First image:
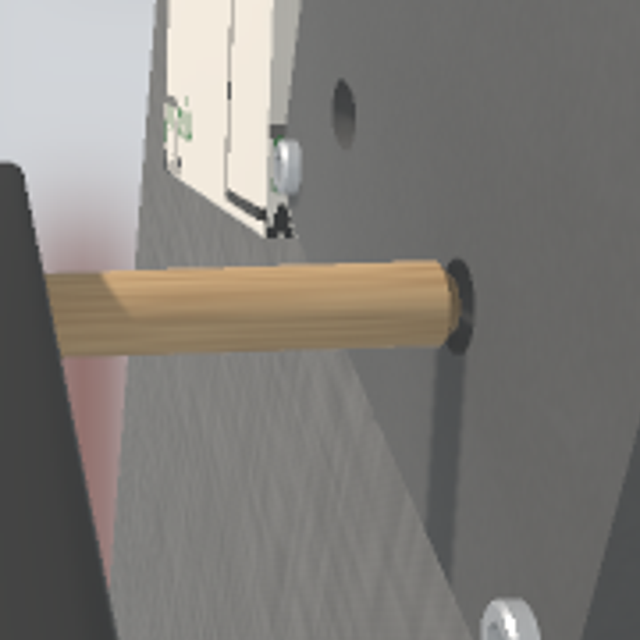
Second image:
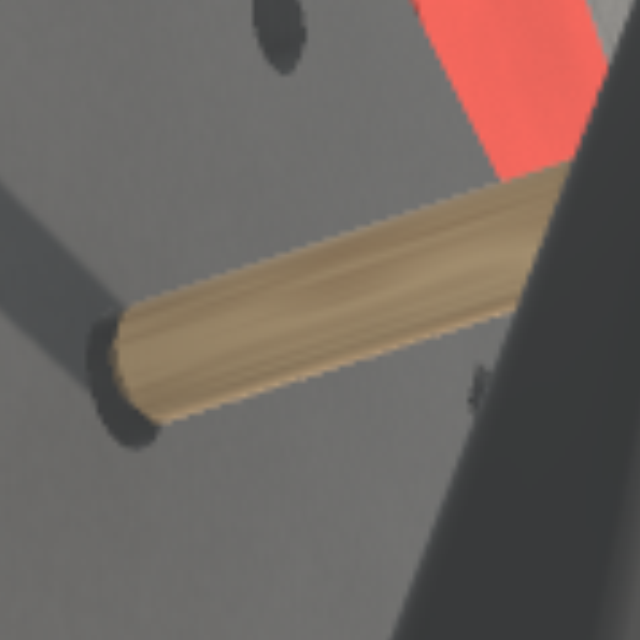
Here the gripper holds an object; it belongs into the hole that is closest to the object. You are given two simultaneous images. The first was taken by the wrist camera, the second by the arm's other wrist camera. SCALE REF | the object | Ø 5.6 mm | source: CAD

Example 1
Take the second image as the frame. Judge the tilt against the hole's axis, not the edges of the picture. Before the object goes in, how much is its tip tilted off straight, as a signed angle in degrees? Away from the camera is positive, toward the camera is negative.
+2°
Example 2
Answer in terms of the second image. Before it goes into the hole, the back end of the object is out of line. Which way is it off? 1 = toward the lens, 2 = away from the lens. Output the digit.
1
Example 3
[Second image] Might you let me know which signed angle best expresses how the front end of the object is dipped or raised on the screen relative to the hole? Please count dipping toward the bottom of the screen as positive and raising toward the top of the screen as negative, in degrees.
+2°
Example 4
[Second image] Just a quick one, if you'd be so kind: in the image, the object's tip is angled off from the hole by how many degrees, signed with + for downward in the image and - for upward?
+2°
